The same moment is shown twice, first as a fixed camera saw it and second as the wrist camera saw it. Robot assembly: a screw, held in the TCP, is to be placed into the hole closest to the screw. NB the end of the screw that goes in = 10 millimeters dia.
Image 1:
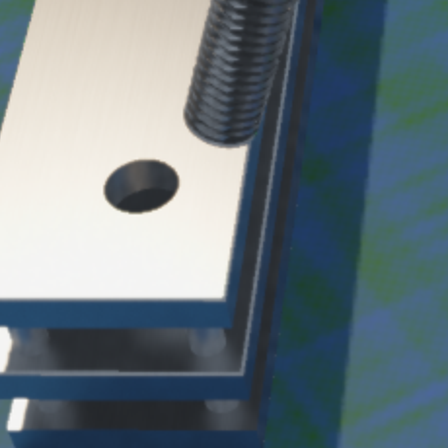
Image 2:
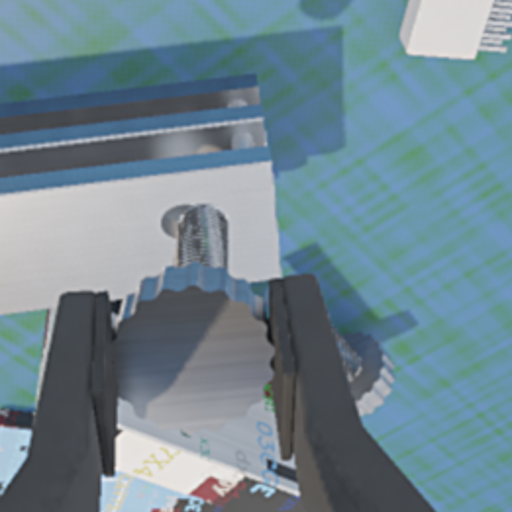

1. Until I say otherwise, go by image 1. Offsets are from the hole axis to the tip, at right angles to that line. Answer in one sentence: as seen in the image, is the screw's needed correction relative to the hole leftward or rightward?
Its needed correction is leftward.
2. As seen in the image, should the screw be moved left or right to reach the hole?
Left
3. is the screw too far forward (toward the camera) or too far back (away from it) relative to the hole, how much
too far forward, 8.9 mm
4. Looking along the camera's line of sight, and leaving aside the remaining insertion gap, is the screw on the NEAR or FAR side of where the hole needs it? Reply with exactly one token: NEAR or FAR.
NEAR
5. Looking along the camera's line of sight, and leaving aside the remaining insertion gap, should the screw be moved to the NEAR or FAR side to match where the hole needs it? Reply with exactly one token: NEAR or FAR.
FAR
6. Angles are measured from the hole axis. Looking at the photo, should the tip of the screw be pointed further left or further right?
It should be pointed further right.
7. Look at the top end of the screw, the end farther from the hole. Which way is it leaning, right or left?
Right
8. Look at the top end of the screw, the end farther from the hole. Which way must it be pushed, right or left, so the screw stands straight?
Left
